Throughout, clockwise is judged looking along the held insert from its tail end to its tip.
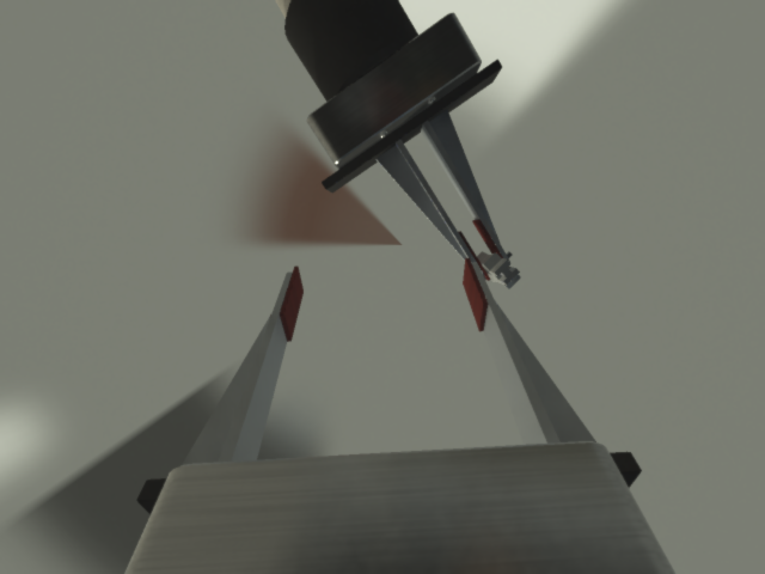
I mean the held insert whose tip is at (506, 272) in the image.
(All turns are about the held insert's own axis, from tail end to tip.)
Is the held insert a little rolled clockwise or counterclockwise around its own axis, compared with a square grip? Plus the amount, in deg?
13.5° clockwise
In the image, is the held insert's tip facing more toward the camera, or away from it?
Toward
